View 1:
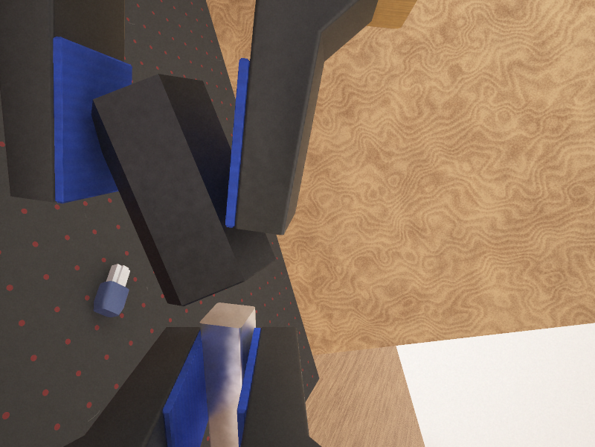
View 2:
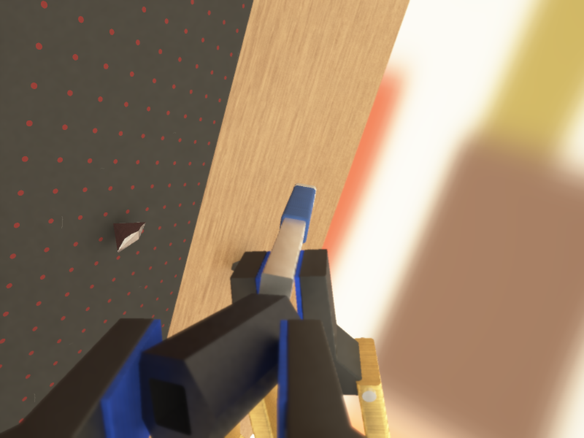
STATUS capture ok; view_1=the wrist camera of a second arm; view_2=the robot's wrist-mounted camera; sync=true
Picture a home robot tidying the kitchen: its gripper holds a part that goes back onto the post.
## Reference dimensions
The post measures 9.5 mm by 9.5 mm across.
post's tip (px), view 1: (228, 314)
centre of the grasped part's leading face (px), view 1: (222, 282)
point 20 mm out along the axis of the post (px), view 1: (223, 227)
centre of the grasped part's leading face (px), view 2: (273, 328)
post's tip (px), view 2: (275, 289)
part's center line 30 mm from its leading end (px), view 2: (196, 385)
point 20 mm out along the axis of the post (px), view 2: (263, 330)
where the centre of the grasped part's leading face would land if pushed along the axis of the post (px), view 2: (278, 307)
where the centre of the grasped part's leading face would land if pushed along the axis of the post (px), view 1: (225, 330)
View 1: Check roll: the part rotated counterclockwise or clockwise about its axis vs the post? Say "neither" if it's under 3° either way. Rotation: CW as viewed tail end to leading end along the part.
counterclockwise
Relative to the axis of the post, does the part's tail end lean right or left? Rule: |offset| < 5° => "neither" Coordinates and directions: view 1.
left
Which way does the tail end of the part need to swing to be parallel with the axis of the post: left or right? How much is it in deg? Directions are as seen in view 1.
right, 19°
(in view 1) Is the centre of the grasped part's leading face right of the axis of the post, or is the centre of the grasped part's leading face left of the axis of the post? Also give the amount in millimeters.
left, 0.8 mm
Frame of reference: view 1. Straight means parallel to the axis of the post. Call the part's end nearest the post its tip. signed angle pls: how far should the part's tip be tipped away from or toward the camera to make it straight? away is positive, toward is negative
+16°
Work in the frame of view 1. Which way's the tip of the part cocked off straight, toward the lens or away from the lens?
Toward
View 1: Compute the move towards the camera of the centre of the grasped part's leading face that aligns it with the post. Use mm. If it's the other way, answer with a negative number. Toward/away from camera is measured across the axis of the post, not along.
-6.2
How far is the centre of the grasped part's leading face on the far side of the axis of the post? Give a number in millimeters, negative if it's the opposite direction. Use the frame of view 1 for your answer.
-6.2
